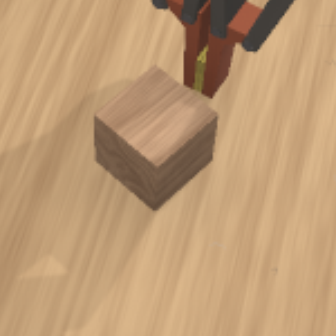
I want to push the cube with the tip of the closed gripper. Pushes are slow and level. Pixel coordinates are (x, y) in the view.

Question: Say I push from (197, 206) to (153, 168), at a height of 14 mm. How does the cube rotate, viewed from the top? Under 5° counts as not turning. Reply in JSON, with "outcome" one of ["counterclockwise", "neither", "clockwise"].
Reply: {"outcome": "clockwise"}
